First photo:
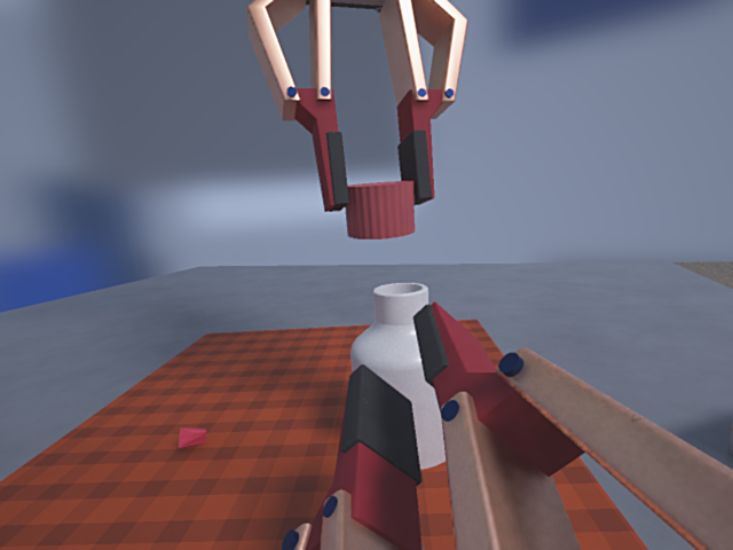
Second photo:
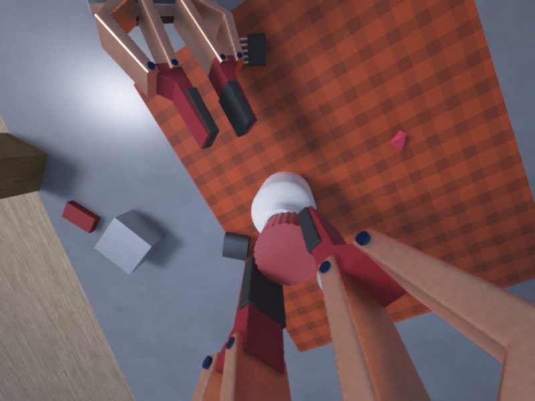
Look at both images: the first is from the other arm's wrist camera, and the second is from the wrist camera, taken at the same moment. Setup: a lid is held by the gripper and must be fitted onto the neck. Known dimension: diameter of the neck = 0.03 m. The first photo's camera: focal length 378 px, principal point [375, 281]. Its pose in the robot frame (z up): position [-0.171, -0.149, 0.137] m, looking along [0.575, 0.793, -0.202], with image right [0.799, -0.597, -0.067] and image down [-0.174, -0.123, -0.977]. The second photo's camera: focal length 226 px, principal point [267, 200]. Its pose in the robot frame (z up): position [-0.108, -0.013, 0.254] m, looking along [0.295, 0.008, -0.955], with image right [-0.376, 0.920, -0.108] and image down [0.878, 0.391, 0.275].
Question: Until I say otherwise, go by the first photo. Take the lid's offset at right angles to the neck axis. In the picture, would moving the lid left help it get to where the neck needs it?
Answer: No

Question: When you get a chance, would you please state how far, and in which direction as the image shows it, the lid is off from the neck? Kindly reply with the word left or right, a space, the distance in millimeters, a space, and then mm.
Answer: left 8.5 mm
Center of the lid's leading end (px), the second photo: [289, 238]
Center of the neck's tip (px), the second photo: [281, 227]

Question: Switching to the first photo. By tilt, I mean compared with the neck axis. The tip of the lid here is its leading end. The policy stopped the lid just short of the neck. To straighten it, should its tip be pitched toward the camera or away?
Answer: Its tip should be pitched toward the camera.

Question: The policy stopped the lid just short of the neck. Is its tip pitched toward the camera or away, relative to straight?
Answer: Its tip is pitched away from the camera.
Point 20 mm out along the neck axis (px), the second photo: [280, 238]
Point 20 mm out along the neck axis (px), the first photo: [398, 252]
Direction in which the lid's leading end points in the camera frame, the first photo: [0.07, 0.95, 0.29]
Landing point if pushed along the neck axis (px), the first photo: [384, 290]
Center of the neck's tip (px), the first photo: [400, 288]
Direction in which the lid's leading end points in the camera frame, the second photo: [0.15, -0.20, 0.97]
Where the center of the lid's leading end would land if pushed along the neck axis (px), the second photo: [290, 220]
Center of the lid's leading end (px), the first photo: [381, 232]
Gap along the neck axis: 31.1 mm
